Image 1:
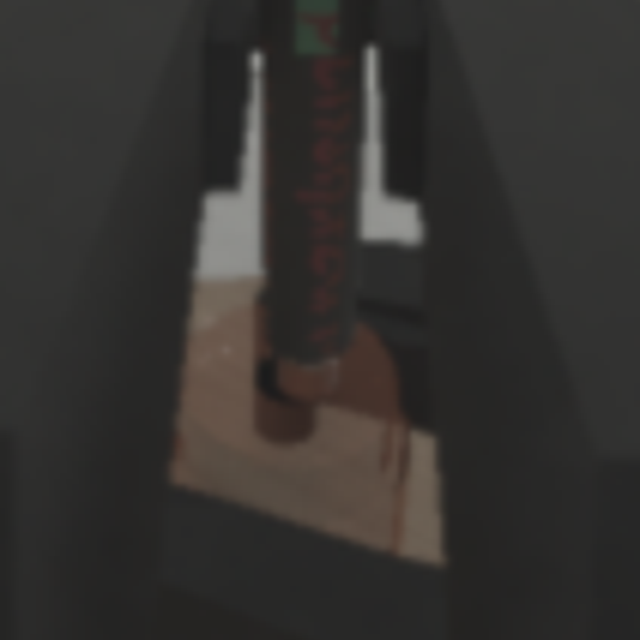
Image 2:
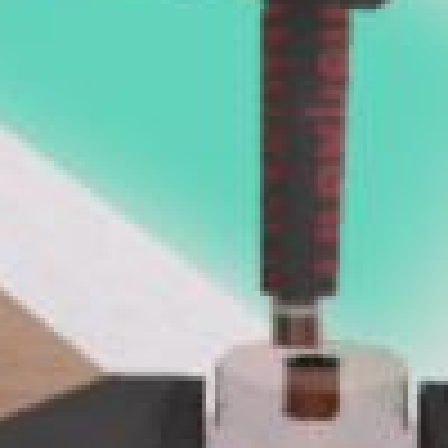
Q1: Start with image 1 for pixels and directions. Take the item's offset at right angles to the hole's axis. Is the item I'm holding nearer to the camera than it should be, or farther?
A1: It's nearer than it should be.
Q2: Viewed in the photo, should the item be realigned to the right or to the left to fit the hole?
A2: Left
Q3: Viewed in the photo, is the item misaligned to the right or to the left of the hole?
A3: Right
